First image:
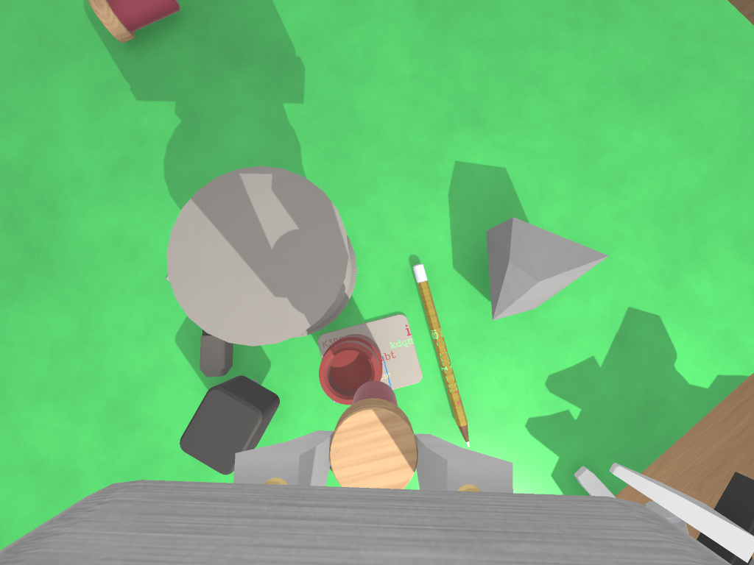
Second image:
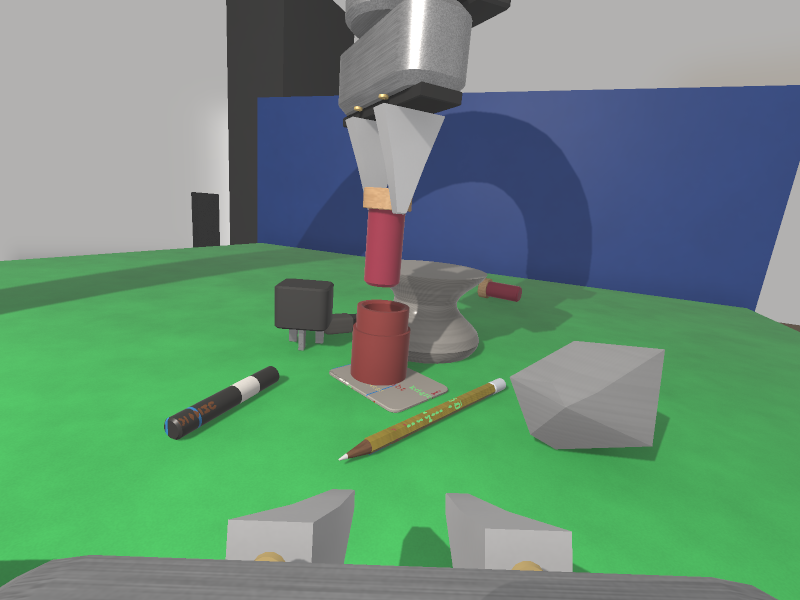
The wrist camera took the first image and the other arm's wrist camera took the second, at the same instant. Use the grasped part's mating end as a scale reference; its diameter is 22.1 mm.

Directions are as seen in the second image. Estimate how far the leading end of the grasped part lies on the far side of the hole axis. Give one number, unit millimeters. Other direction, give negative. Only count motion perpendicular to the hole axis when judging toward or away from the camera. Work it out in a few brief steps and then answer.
The second image: tip at (381, 284), hole at (383, 305)
The first image: tip at (374, 401), hole at (349, 373)
Let g be the gap along the axis, d the offset away from the second image's camera, and s the offset to the right in the second image
s ≈ -2.3 mm
In the second image it looks 13.2 mm out along the axis: 0.97 g + 0.24 d = 13.2
In the first image it looks 18.2 mm across the axis (right is positive): -1.0 d + 0.03 s = 18.2
Solving: g = 18.1 mm, d = -18.3 mm
Answer: -18.3
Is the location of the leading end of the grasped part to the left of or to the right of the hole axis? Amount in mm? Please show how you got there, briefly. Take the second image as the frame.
Tip at (381, 284), hole at (383, 305)
Gap along the axis ≈ 18.3 mm
Pushed straight in, it lands at (379, 312)
Its miss has a component of 3.6 px to the left
Scale that way ≈ 1.53 px/mm
Offset = 3.6 / 1.53 = 2.4 mm
Answer: Left, 2.4 mm
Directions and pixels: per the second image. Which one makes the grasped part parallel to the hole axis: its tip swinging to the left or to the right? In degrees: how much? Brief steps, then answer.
Tip at (381, 284)
50 mm back along its center line: (387, 201)
If it were straight, that would be at (387, 201)
The difference has a component of 0.0 px to the left
At about 1.69 px/mm, that's 0.0 / 1.69 = 0.0 mm
Its tail end leans asin(0.0 / 50) = 0° that way
Answer: 0 degrees
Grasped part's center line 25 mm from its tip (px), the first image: (374, 418)
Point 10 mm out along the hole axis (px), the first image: (347, 377)
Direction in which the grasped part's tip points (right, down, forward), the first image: [0.01, 0.09, 1.00]
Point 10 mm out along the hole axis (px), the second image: (384, 291)
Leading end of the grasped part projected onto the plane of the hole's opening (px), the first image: (375, 392)
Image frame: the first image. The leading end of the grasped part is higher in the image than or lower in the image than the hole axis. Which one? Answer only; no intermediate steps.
Lower
